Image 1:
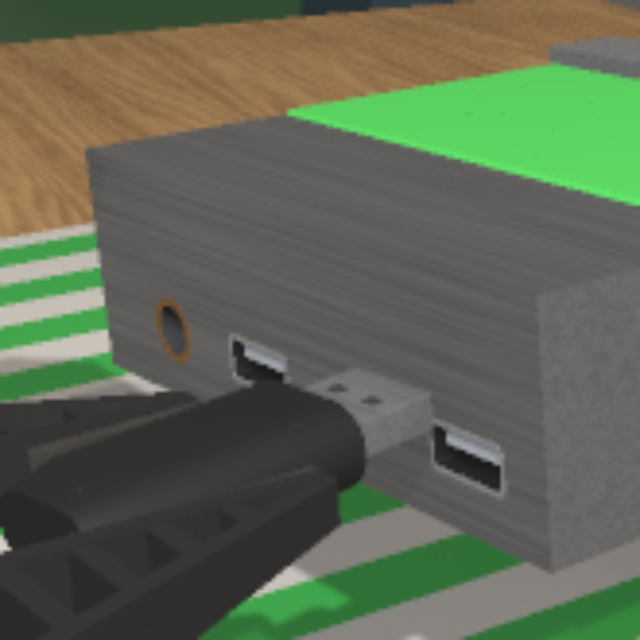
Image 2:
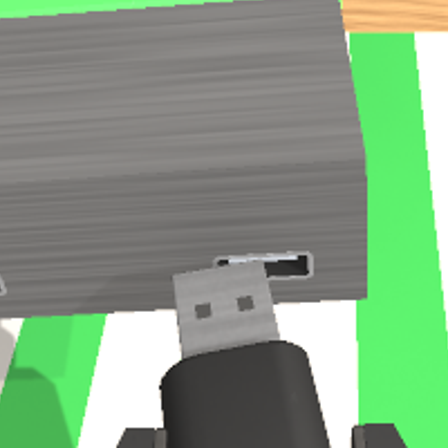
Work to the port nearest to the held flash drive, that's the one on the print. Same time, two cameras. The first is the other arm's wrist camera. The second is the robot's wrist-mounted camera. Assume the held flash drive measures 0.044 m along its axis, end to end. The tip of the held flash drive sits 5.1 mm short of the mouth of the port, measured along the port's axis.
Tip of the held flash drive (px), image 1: (394, 398)
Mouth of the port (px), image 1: (466, 457)
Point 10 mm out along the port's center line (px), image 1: (390, 483)
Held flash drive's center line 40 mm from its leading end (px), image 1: (82, 523)
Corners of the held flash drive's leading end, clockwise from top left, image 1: (355, 366), (432, 393), (434, 431), (357, 403)
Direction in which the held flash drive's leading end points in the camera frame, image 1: [0.57, -0.27, 0.78]
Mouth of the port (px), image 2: (263, 267)
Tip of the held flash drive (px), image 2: (217, 275)
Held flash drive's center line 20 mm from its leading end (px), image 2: (246, 440)
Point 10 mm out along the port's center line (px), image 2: (266, 338)
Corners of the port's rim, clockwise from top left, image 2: (217, 259), (307, 254), (308, 275), (220, 279)
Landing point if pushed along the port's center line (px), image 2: (218, 240)
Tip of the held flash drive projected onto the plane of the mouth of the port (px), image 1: (432, 386)

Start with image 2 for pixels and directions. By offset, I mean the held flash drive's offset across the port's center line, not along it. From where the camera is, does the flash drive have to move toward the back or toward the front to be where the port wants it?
back

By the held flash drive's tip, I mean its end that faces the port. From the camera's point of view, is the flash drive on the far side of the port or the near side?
The near side

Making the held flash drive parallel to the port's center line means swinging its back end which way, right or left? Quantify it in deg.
Left, 10 degrees

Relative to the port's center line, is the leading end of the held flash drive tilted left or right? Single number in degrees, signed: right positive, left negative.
-10

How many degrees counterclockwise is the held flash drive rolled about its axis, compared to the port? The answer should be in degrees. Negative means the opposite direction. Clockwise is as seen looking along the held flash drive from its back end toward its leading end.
-4

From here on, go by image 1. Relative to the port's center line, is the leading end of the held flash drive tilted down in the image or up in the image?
Up

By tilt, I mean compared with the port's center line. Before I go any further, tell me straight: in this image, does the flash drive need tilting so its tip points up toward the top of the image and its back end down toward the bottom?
No
